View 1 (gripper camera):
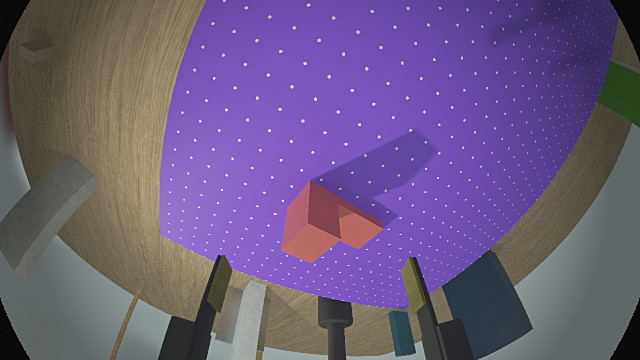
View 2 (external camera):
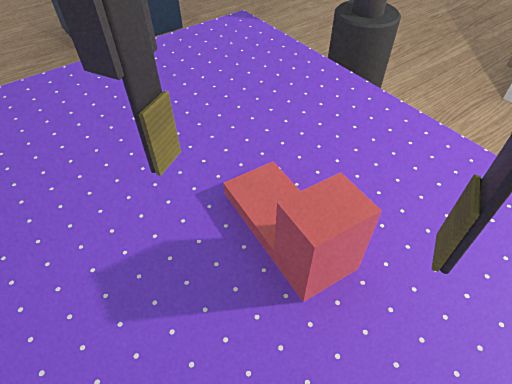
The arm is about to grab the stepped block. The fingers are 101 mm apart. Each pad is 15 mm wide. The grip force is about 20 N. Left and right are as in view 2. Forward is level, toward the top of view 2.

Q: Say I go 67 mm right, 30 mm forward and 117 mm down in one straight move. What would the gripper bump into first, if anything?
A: The stepped block
